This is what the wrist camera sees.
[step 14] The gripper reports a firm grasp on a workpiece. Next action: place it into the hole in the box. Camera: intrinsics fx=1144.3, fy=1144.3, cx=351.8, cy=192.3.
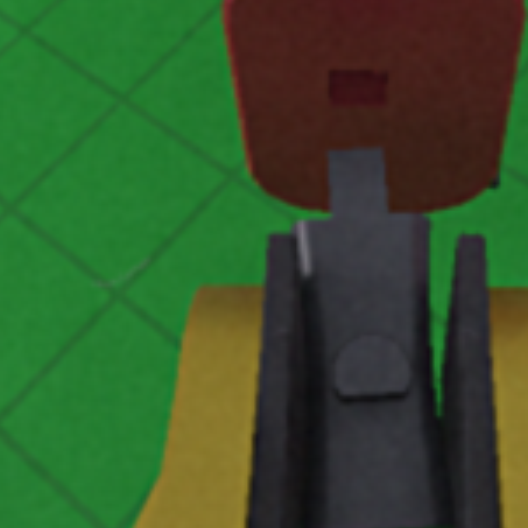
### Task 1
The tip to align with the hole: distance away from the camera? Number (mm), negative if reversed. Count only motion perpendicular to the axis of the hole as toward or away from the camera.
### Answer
1
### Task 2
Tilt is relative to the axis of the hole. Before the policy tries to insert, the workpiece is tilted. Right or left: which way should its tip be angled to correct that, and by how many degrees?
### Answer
Right, 5 degrees
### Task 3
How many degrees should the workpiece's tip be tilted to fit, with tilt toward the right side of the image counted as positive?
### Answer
5°
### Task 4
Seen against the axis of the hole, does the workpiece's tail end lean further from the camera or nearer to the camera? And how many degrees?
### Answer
further, 11 degrees
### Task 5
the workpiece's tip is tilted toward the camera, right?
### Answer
yes
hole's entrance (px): (358, 88)
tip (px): (355, 159)
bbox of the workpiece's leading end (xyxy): [327, 147, 382, 171]
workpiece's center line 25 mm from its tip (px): (378, 495)
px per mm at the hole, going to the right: 12.4
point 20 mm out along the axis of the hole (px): (354, 311)
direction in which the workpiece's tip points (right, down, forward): [-0.06, -0.93, 0.37]
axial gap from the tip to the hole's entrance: 8 mm
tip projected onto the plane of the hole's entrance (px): (356, 79)
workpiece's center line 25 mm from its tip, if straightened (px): (349, 480)
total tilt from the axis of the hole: 12 degrees
